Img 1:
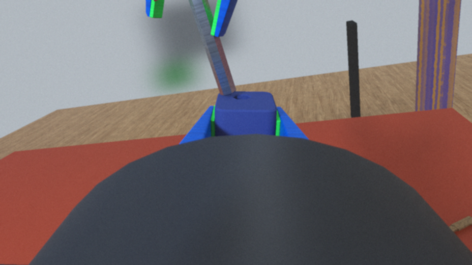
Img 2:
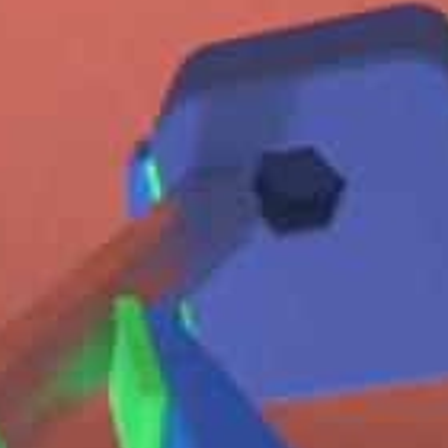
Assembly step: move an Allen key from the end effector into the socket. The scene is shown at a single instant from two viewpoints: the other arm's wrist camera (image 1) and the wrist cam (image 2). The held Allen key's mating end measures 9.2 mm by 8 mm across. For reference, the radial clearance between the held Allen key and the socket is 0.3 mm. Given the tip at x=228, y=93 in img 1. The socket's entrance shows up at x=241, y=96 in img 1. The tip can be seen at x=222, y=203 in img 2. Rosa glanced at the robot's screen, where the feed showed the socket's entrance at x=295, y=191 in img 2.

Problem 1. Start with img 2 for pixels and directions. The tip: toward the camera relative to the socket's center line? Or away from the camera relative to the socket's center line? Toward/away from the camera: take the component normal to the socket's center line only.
away
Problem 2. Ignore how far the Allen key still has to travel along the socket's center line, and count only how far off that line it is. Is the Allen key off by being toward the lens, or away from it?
Away from the lens, 2 mm.
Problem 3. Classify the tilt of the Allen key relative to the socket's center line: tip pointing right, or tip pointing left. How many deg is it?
16° right
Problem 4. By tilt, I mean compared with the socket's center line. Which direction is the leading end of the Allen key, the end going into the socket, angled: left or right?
right
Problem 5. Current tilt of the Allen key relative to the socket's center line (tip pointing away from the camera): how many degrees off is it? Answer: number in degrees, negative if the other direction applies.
-7
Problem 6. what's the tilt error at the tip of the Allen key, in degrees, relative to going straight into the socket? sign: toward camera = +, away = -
+7°
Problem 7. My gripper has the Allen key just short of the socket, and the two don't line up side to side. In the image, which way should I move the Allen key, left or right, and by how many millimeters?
Right, 7 mm
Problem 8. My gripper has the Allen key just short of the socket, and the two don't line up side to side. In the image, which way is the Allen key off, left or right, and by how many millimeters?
Left, 7 mm
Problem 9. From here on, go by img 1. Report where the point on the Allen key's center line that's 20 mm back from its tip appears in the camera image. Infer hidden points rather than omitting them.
x=217, y=58
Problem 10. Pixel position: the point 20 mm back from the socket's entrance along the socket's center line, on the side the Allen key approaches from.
x=242, y=60
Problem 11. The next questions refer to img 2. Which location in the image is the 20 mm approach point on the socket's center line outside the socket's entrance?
x=283, y=260
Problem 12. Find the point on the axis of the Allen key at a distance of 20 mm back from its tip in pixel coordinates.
x=139, y=278
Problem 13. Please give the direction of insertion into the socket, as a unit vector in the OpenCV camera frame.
[0.23, -0.40, 0.88]
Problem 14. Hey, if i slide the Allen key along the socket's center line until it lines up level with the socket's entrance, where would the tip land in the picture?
x=223, y=197
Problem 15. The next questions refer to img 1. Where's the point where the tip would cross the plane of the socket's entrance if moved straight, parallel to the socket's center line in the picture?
x=228, y=96
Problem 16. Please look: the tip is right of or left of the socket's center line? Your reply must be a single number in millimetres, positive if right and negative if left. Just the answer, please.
-7
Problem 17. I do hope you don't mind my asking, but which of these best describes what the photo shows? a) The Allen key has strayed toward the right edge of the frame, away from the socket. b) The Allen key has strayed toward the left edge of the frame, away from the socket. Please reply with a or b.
b
